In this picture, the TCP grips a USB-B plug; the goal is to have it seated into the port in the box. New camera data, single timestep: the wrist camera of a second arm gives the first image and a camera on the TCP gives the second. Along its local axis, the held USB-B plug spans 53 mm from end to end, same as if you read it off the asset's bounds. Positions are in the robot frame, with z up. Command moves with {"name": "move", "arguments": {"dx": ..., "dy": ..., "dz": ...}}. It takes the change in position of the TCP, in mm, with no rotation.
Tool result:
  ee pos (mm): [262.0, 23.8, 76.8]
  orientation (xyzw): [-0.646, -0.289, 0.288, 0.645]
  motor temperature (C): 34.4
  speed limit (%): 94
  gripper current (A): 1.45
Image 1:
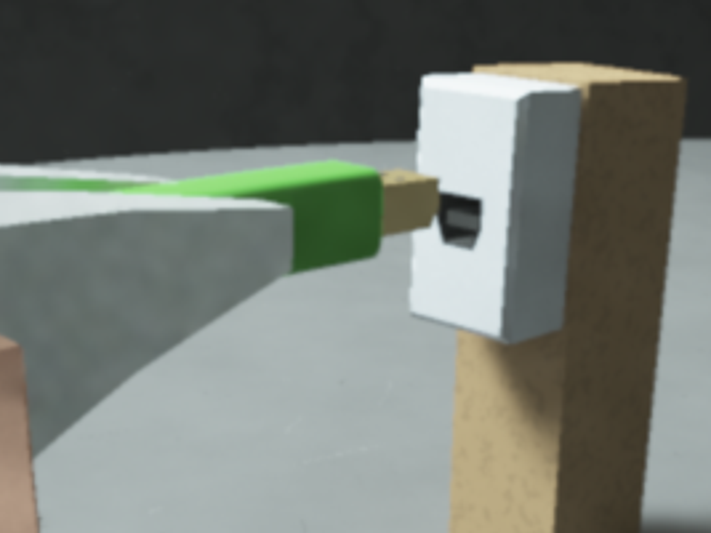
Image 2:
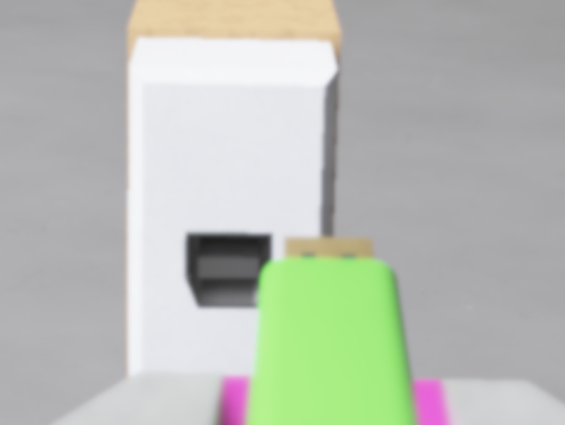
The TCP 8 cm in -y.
{"name": "move", "arguments": {"dx": 0.0, "dy": -80.0, "dz": 0.0}}
